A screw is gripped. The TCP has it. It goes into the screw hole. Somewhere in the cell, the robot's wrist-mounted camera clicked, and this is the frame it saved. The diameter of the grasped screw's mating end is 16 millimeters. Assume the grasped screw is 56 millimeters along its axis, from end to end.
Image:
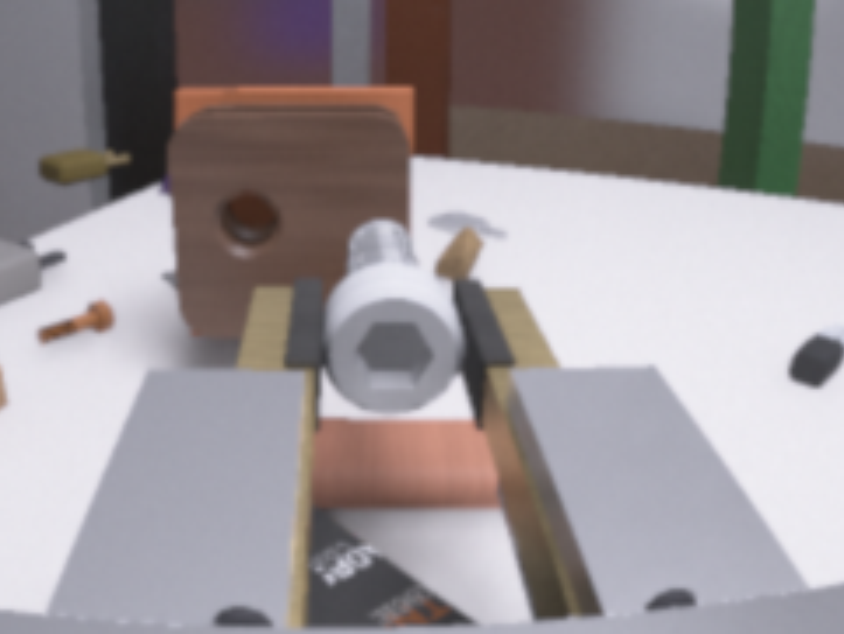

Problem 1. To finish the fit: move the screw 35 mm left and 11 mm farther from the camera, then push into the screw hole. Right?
Yes. It's already straight, so go ahead.
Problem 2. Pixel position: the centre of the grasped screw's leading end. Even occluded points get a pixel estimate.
x=381, y=252
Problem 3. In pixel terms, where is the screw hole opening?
x=247, y=223
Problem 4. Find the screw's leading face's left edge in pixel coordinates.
x=350, y=248
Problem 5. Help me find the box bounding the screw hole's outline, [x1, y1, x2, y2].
[219, 196, 275, 250]
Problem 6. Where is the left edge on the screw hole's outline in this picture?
x=219, y=220
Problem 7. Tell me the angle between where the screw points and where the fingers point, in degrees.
1
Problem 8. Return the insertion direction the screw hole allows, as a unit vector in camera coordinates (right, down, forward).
[0.01, -0.33, 0.95]
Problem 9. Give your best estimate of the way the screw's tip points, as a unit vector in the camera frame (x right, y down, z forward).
[0.01, -0.32, 0.95]
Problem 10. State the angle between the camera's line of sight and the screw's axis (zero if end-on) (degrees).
19
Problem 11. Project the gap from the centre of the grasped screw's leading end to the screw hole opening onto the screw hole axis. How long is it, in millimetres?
Can't tell exactly at this size: probably 31 to 55 mm. A closer look would settle it.
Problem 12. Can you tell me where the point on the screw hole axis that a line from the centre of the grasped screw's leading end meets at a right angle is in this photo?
x=227, y=277
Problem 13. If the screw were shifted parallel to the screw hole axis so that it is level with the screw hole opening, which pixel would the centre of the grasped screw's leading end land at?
x=374, y=202
